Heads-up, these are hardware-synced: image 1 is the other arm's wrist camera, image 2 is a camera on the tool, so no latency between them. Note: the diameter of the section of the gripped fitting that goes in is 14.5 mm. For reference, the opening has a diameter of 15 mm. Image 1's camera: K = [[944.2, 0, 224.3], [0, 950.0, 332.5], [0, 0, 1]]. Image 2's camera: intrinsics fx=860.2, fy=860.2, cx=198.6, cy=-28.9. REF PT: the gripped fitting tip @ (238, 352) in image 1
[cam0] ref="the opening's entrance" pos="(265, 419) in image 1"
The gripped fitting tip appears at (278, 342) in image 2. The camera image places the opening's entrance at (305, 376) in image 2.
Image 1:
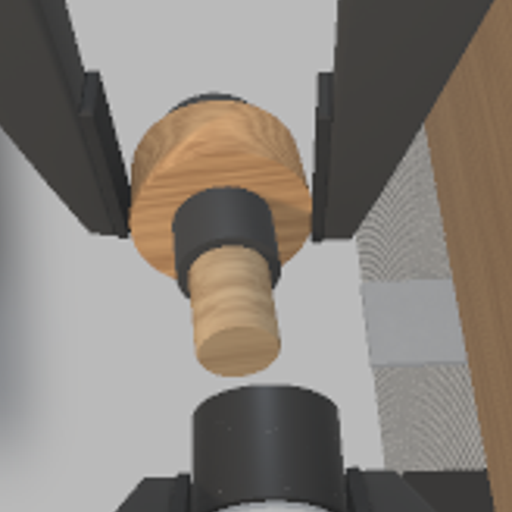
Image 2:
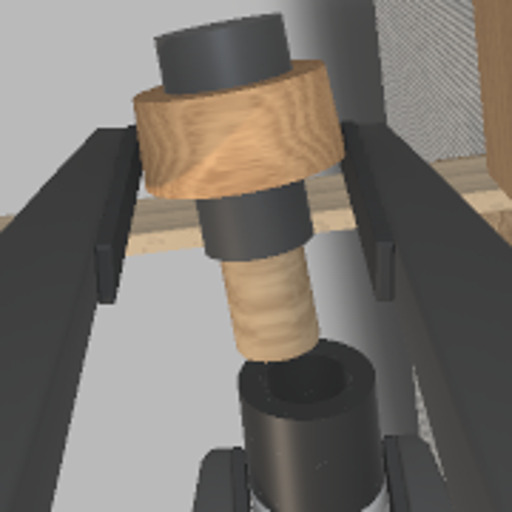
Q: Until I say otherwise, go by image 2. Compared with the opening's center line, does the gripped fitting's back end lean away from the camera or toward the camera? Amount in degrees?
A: away, 7°

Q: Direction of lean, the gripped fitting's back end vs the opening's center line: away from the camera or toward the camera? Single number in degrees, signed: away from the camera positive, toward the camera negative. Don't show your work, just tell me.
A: +7

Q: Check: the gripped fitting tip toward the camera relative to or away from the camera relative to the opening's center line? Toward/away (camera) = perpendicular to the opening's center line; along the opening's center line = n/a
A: toward

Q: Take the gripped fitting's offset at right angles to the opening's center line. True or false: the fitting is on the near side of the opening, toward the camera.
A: True

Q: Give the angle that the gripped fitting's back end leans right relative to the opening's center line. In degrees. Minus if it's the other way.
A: -5

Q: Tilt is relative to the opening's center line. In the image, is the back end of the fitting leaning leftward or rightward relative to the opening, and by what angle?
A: Leftward, 5°

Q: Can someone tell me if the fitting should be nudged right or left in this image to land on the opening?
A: It should be nudged right.

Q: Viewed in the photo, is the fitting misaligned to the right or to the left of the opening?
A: Left
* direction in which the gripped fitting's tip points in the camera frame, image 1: [0.09, 0.78, -0.62]
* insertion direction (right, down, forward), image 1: [0.01, 0.85, -0.52]
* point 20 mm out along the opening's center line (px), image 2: (294, 269)
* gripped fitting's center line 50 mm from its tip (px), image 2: (223, 54)
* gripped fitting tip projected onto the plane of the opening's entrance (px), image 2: (284, 396)
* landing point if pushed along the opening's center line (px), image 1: (240, 405)
